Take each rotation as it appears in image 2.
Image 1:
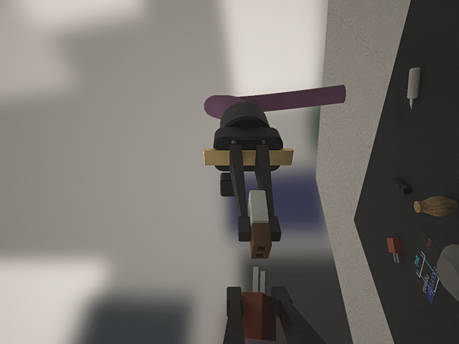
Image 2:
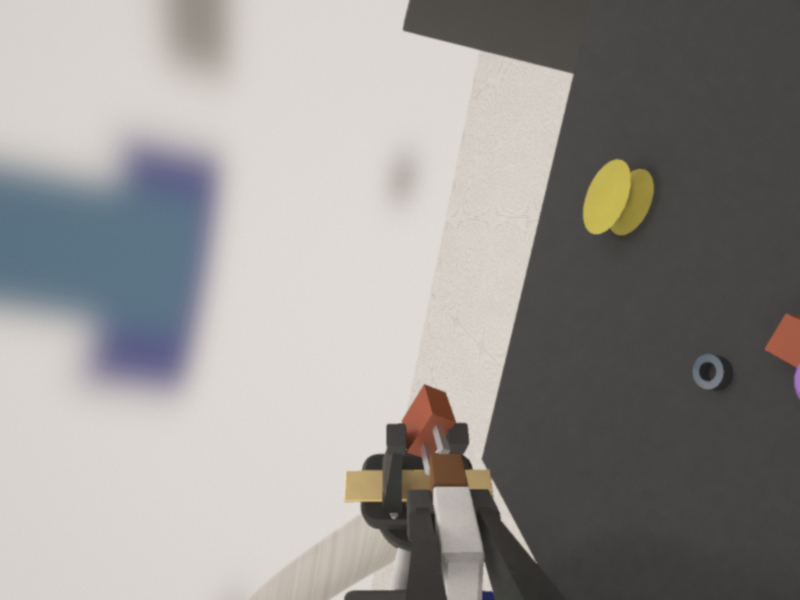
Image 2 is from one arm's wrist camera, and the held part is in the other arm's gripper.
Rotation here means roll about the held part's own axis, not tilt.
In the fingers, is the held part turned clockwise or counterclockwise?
Clockwise
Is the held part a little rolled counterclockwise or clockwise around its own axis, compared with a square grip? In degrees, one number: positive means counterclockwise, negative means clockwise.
-28
